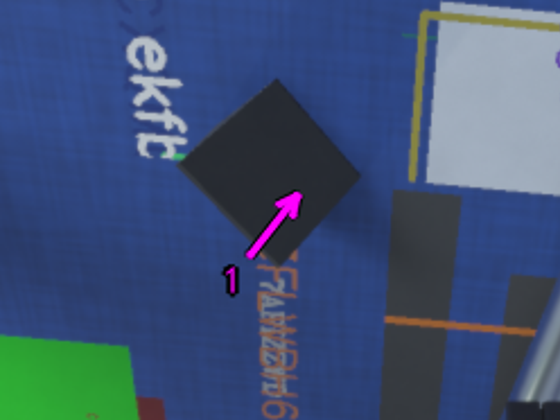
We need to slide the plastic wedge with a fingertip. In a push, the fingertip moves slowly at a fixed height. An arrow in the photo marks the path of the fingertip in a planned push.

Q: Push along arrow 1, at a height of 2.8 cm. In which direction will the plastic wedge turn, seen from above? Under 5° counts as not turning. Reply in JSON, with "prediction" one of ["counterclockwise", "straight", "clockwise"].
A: {"prediction": "counterclockwise"}
